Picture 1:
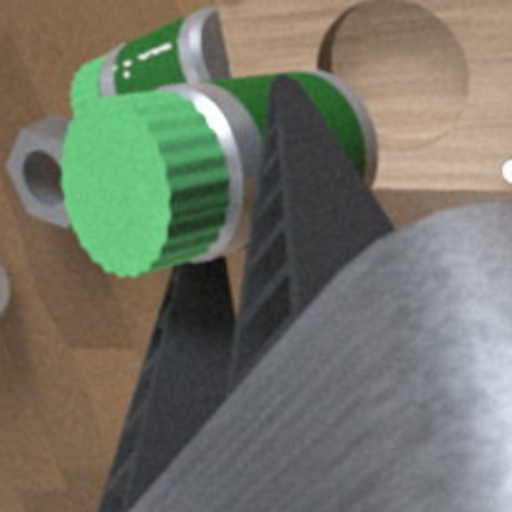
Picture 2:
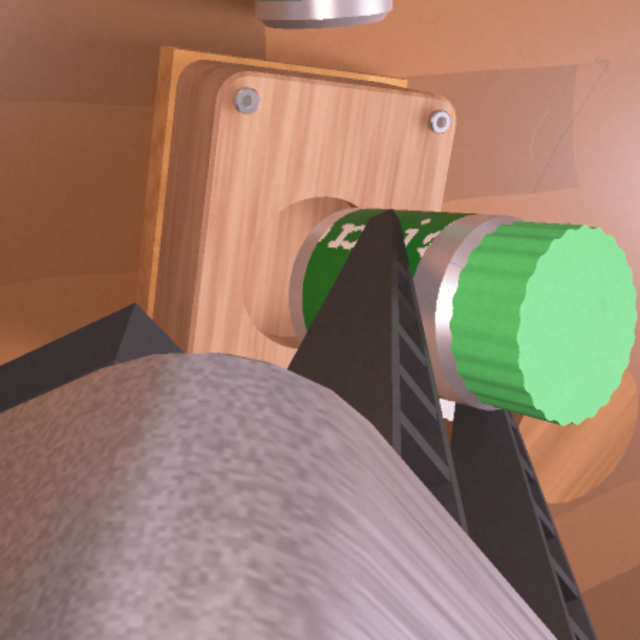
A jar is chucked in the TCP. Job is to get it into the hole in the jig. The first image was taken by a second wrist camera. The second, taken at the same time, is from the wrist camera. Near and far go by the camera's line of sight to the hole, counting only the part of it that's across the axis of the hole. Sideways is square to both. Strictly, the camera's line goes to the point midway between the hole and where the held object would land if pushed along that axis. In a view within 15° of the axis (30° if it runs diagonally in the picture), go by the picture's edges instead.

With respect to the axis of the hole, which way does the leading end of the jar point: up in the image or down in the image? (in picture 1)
down
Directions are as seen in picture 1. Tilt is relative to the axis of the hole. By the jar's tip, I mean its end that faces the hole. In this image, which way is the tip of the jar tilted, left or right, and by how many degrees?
Right, 14 degrees
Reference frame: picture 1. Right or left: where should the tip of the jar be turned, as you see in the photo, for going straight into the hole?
left
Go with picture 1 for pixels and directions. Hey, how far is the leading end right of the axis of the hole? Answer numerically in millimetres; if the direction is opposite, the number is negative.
-3.1
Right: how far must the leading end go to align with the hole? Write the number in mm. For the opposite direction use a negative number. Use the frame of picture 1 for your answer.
3.1
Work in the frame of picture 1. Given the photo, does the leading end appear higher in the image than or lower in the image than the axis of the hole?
lower
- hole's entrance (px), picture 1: [388, 76]
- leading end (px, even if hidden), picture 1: [320, 145]
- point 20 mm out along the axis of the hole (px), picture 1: [349, 103]
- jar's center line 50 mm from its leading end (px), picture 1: [115, 186]
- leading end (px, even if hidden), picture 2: [347, 288]
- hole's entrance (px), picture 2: [316, 274]
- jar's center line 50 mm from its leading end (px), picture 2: [576, 325]
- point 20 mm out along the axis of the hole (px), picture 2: [361, 304]
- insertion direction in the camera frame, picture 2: [-0.47, -0.27, 0.84]
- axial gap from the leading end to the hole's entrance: 25.1 mm
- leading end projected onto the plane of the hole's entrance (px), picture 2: [290, 251]
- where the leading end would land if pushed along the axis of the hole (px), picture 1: [371, 108]
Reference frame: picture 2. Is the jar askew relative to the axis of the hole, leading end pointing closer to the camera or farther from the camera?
closer
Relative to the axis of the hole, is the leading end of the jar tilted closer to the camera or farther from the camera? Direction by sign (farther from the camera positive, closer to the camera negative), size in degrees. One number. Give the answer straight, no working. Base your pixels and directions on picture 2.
-4
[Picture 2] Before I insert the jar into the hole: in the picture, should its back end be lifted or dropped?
Dropped
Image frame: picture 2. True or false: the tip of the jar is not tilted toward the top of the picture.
True
